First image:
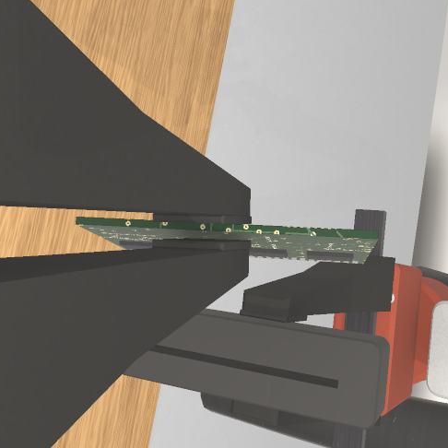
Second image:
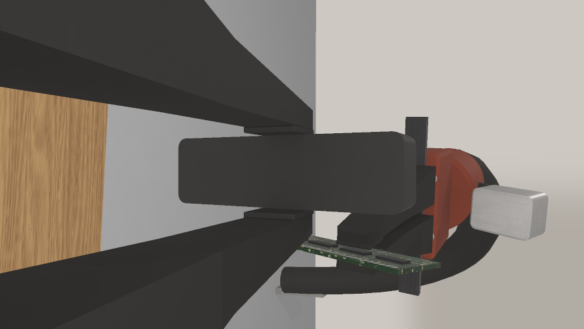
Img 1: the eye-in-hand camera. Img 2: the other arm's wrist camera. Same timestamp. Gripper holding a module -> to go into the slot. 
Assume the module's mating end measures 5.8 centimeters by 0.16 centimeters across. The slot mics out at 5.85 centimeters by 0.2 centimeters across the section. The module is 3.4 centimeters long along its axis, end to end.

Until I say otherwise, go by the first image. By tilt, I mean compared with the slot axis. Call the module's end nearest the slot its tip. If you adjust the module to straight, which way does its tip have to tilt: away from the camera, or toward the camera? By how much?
Toward the camera, 14 degrees

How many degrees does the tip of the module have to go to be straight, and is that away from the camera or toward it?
14°, toward the camera
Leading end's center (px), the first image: (240, 253)
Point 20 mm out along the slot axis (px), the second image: (317, 167)
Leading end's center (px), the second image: (316, 252)
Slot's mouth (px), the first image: (225, 362)
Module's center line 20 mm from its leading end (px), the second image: (349, 250)
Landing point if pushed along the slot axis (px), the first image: (253, 255)
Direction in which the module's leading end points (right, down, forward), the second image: [-0.64, -0.13, -0.76]
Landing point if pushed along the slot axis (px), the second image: (305, 257)

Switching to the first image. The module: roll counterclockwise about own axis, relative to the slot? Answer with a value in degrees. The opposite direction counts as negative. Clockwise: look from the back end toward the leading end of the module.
+4

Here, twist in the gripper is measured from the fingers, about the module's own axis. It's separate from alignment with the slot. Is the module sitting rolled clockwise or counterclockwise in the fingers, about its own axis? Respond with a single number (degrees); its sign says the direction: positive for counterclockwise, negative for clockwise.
-1
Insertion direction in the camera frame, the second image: [-0.46, 0.00, -0.89]
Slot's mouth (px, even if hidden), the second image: (292, 167)
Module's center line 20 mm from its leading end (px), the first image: (229, 239)

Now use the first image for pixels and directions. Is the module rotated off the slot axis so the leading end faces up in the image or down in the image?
Down

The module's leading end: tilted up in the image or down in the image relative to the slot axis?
Down

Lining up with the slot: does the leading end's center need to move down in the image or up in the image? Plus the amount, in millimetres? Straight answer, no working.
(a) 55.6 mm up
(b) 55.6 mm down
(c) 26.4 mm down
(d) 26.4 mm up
c

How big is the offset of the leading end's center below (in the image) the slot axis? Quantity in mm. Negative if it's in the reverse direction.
-26.4

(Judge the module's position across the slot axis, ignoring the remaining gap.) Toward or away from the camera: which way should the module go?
Away from the camera

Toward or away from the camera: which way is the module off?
Toward the camera
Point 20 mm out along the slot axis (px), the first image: (192, 372)
